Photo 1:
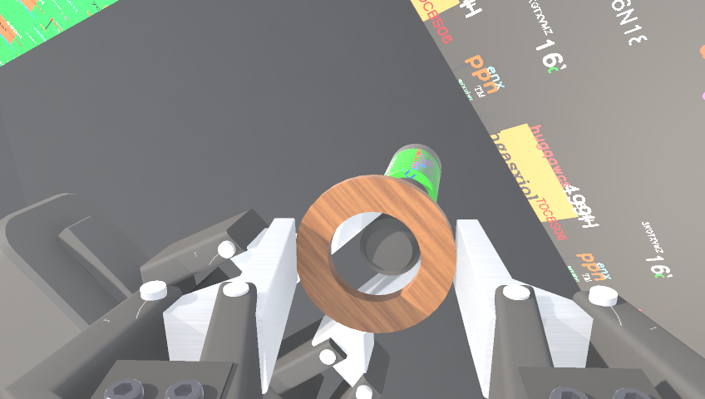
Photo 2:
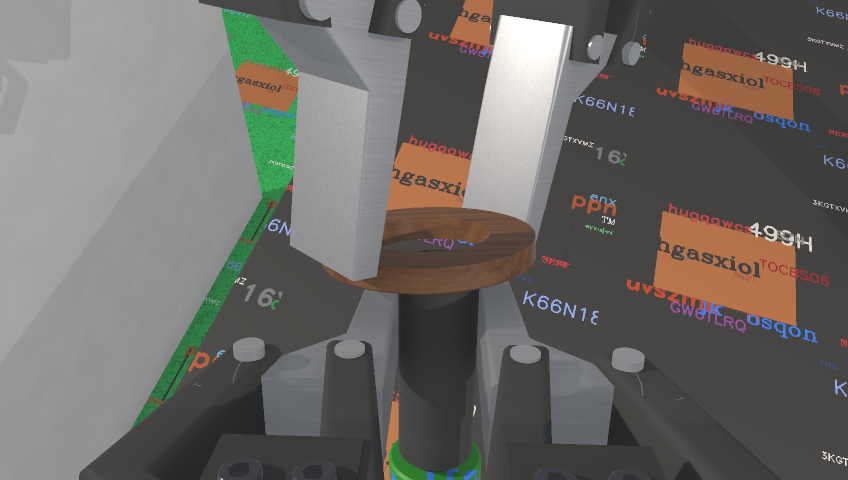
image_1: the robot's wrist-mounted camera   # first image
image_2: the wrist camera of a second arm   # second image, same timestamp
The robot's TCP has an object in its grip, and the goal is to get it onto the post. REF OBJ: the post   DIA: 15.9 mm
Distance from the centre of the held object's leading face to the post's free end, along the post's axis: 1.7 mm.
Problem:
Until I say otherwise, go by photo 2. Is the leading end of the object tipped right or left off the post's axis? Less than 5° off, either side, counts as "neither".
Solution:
neither

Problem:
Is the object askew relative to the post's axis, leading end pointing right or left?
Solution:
Right

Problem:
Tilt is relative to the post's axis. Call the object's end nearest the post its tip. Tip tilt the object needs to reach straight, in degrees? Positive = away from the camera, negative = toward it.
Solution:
+4°

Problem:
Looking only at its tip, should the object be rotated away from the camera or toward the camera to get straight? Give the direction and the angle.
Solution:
Away from the camera, 4°

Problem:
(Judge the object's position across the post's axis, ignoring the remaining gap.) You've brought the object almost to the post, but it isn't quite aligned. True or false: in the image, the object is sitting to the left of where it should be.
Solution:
True

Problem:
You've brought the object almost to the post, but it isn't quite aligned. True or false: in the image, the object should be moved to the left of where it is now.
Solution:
False

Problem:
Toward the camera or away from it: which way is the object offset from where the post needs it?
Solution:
Toward

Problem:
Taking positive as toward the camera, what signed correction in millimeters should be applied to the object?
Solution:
-2 mm

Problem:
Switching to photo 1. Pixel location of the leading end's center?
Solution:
[375, 252]

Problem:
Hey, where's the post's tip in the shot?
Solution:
[389, 250]

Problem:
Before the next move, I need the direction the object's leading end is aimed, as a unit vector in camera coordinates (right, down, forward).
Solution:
[0.16, -0.21, 0.96]

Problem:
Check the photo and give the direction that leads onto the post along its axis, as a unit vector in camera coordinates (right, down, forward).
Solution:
[0.18, -0.29, 0.94]

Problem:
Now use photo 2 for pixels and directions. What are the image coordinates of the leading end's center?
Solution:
[428, 256]

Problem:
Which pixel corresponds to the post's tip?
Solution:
[439, 260]

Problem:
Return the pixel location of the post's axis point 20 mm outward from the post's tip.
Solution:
[441, 159]

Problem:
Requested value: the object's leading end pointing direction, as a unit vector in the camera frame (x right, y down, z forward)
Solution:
[0.03, 0.96, 0.29]

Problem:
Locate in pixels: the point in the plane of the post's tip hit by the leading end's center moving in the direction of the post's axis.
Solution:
[428, 264]

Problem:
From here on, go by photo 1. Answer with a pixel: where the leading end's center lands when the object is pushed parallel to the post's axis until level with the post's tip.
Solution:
[376, 249]
